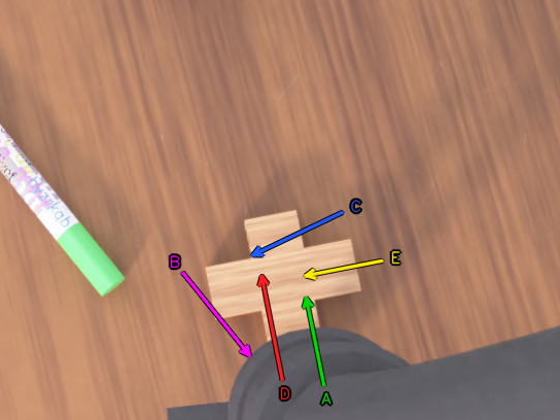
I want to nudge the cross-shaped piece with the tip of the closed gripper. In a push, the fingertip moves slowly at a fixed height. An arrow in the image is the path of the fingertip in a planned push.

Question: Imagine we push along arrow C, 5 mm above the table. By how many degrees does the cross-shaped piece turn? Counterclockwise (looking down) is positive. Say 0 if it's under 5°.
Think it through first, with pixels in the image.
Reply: The push goes from [342, 212] to [253, 254].
In the image, it goes mostly left.
The center of mass is at [282, 279].
The push's line passes above the center of mass.
Pushing left, above the center of mass, turns it counterclockwise.
Answer: 38
